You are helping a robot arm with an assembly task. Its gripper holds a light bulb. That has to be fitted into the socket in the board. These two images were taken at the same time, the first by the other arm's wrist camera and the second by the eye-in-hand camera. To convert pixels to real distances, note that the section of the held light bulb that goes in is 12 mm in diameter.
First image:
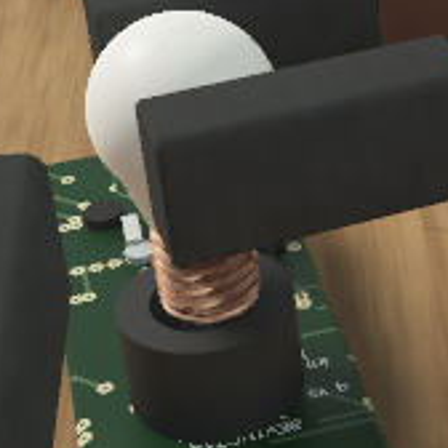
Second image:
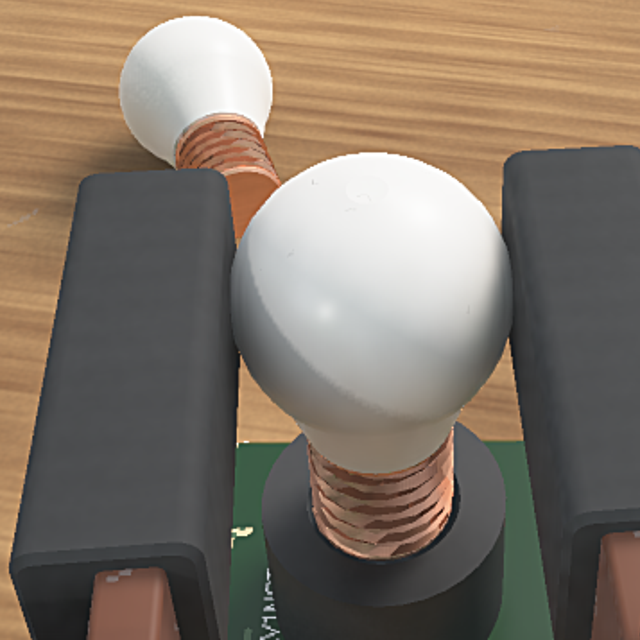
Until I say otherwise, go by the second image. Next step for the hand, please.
Move the light bulb 0.8 mm further from the camera. Then push it straight in.
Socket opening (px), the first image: x=204, y=297
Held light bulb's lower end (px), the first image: x=211, y=295
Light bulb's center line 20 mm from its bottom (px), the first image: x=189, y=148
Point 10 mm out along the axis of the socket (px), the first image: x=194, y=226
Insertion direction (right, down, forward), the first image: [0.05, 0.88, 0.48]
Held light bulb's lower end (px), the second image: x=383, y=504
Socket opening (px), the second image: x=384, y=498
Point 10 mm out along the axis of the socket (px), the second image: x=380, y=422
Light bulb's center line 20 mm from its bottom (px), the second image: x=375, y=343
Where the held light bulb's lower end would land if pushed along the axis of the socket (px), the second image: x=383, y=505
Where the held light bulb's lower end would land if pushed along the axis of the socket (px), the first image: x=211, y=296
